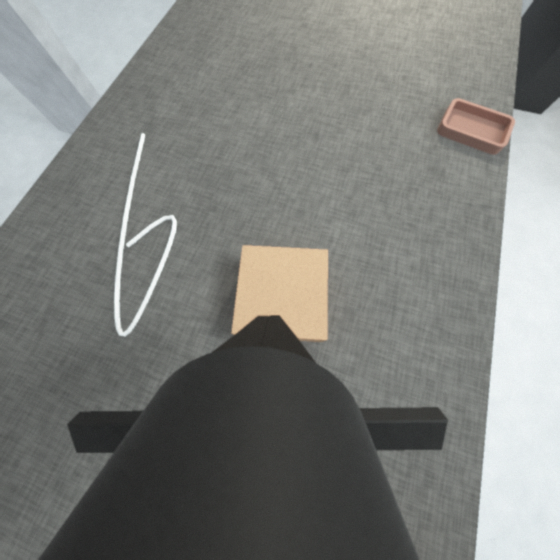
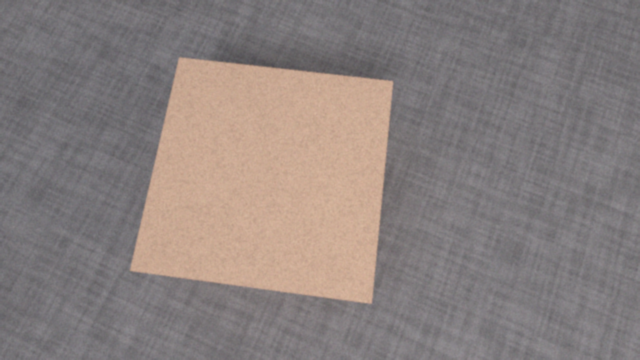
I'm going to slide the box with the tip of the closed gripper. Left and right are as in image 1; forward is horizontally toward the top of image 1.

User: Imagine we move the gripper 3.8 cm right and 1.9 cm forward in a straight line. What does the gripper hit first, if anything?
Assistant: Nothing
